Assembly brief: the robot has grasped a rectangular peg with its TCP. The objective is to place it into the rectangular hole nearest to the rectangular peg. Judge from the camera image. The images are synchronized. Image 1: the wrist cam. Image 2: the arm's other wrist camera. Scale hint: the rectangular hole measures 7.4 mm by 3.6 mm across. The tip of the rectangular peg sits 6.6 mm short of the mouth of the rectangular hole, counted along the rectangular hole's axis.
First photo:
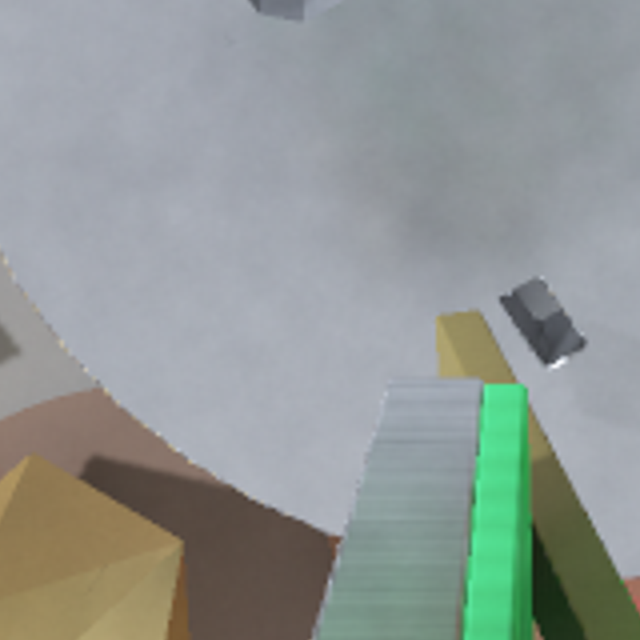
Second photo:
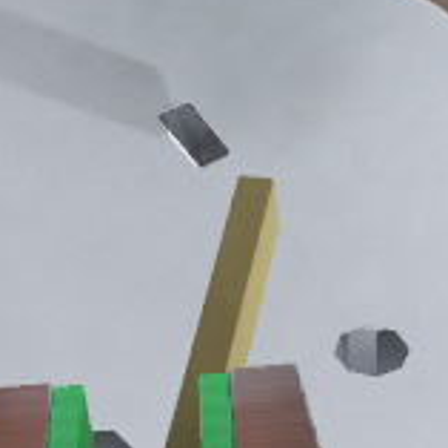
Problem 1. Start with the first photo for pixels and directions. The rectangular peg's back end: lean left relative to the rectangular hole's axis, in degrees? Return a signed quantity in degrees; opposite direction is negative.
-9
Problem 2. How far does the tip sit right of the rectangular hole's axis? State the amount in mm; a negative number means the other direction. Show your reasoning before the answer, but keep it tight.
Tip at [459, 355], rectangular hole at [543, 324]
Gap along the axis ≈ 6.6 mm
Pushed straight in, it lands at [454, 306]
Its miss has a component of 85.3 px left
Scale that way ≈ 13.31 px/mm
Offset = 85.3 / 13.31 = 6.4 mm
So: -6.4
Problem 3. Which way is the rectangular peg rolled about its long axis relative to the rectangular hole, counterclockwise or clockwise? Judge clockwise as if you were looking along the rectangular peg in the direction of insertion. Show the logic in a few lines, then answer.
Across its tip, its midline runs from [441, 358] to [477, 352]
Matched to the rectangular hole, that would run from [444, 365] to [474, 345]
So it's rolled about 29° clockwise
So: clockwise
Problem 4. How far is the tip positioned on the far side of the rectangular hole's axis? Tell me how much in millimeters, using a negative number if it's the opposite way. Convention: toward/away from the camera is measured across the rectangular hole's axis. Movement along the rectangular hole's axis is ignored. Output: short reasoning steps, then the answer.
The first photo: tip at [459, 355], rectangular hole at [543, 324]
The second photo: tip at [259, 199], rectangular hole at [194, 136]
Let g be the gap along the axis, d the offset away from the first photo's camera, and s the offset to the right in the first photo
s ≈ -6.4 mm
In the first photo it looks 1.0 mm out along the axis: 0.54 g + 0.84 d + 0.03 s = 1.0
In the second photo it looks 4.8 mm out along the axis: 0.64 g - 0.73 d + 0.24 s = 4.8
Solving: g = 6.6 mm, d = -2.9 mm
So: -2.9
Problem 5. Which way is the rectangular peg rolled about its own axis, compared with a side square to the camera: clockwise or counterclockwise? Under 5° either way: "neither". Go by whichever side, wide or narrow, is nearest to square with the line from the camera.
clockwise
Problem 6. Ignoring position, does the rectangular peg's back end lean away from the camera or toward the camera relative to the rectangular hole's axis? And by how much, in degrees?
toward, 7°
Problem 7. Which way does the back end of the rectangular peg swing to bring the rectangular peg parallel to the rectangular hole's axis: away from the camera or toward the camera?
away
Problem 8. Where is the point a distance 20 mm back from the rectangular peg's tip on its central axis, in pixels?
[523, 489]
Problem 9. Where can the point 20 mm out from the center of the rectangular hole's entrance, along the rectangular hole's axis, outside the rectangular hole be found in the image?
[573, 486]
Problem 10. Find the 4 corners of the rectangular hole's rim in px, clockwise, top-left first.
[497, 301], [539, 277], [587, 347], [546, 369]
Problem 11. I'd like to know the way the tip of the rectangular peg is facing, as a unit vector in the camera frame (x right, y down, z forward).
[-0.27, -0.28, 0.92]
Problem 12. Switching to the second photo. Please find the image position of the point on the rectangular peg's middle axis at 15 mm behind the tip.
[226, 330]
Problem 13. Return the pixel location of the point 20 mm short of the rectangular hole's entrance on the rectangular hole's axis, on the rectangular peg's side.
[171, 285]
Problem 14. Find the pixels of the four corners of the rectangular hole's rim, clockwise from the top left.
[157, 118], [188, 103], [230, 155], [199, 169]
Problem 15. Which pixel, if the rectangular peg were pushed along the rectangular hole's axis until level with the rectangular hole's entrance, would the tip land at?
[264, 153]
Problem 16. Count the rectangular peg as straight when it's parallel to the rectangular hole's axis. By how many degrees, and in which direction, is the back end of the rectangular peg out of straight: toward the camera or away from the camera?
9°, away from the camera
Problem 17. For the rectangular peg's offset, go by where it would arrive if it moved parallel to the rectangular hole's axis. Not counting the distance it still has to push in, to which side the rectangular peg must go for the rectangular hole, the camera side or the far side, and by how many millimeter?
To the camera side, 1.0 mm.
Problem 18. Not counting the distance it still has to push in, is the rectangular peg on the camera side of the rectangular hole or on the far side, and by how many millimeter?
On the far side, 1.0 mm.
